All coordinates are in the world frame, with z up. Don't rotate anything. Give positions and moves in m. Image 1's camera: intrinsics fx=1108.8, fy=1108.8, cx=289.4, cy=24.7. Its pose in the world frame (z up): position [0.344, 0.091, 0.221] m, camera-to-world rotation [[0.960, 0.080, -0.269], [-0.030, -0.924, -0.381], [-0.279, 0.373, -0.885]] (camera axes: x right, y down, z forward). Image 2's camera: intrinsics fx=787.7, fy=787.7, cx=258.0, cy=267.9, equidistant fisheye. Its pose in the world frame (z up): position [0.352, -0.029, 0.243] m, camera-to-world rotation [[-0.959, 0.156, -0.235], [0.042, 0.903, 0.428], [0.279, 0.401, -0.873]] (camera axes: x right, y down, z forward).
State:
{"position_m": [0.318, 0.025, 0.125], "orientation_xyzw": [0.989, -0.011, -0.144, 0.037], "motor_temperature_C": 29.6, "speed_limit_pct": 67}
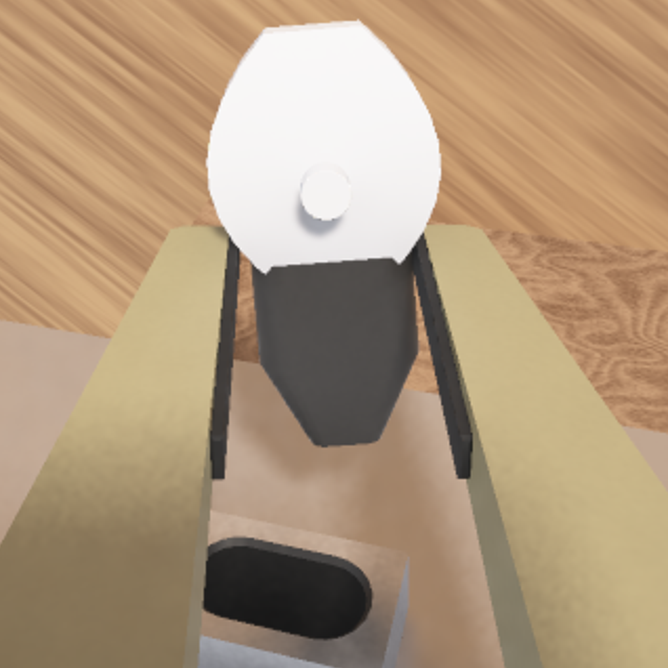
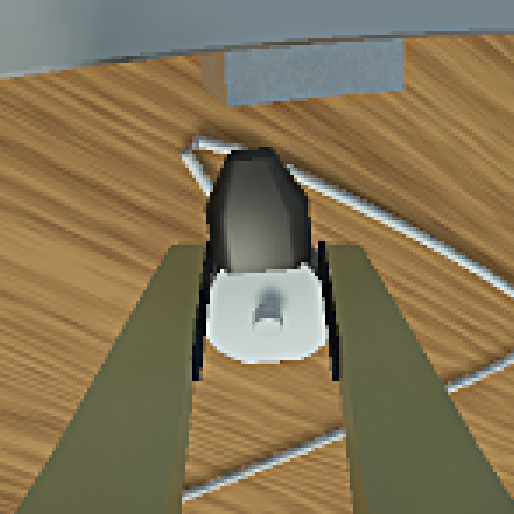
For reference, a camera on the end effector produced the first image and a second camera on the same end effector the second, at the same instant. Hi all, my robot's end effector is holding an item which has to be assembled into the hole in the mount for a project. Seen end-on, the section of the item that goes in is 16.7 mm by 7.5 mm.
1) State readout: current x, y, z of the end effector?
[0.318, 0.025, 0.125]
